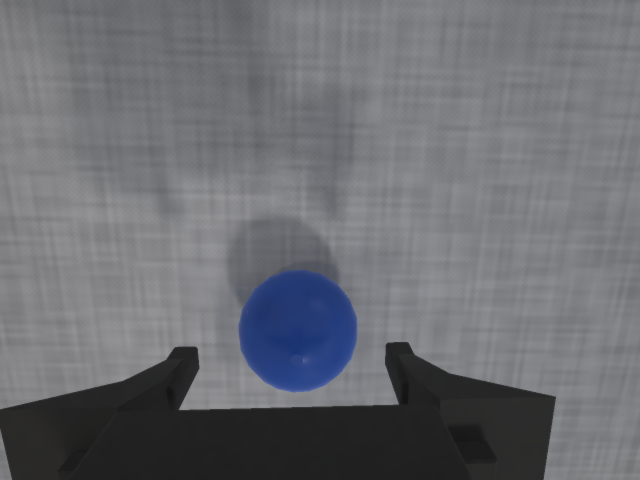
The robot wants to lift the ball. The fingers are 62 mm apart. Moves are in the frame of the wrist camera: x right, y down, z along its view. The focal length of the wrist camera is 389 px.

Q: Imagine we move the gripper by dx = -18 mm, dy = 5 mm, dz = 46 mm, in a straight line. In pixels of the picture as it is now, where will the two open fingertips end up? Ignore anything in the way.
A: (191, 337) and (329, 335)

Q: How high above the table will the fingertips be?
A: 17 mm

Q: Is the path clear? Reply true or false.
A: false
